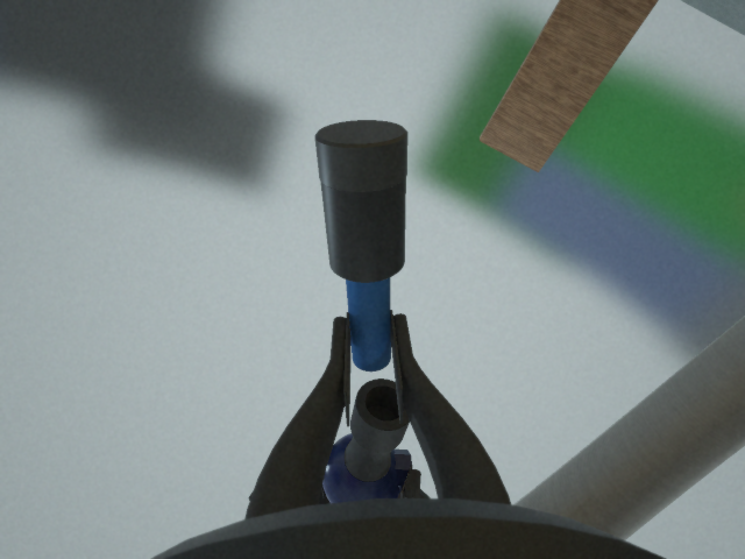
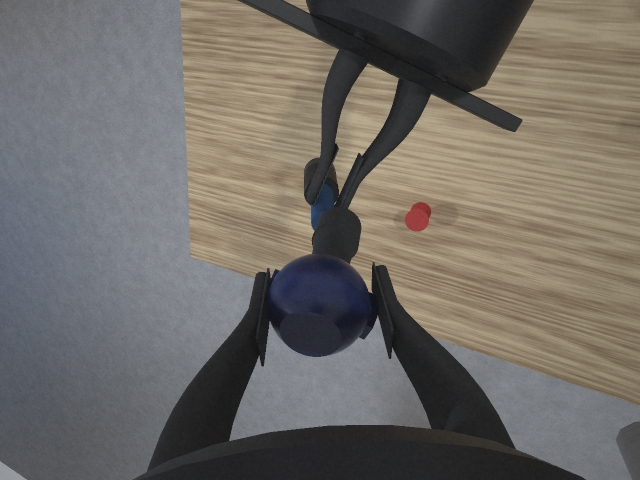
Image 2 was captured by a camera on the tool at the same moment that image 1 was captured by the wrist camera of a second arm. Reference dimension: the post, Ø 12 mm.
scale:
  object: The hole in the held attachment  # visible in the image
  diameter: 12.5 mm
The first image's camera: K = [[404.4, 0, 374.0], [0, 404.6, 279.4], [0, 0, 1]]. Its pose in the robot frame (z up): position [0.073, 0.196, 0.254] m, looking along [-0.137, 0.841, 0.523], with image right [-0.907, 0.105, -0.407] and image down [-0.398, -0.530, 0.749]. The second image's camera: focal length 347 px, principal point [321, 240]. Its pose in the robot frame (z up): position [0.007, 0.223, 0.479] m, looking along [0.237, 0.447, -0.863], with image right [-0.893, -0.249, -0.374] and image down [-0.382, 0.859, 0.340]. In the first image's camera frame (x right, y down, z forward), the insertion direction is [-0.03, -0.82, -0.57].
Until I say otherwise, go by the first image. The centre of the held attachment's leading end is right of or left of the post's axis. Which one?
right
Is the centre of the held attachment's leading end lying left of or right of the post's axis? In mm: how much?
4 mm right
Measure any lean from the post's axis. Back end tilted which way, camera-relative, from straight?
Away from the camera.
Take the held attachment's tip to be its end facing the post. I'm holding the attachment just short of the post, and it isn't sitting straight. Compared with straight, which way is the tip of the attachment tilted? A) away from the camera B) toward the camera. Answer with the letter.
B
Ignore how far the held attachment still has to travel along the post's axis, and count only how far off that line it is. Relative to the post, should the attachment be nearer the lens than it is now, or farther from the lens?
Farther
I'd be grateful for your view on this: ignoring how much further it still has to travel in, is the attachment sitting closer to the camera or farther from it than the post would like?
closer
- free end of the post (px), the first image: [371, 357]
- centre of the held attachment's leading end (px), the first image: [385, 402]
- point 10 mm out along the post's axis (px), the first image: [372, 379]
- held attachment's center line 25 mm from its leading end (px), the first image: [372, 442]
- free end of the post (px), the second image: [324, 223]
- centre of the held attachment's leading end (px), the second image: [339, 226]
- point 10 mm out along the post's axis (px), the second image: [325, 234]
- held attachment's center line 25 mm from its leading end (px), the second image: [330, 260]
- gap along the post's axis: 13 mm
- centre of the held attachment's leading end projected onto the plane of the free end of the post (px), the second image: [337, 212]
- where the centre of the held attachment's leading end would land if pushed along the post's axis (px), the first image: [384, 374]
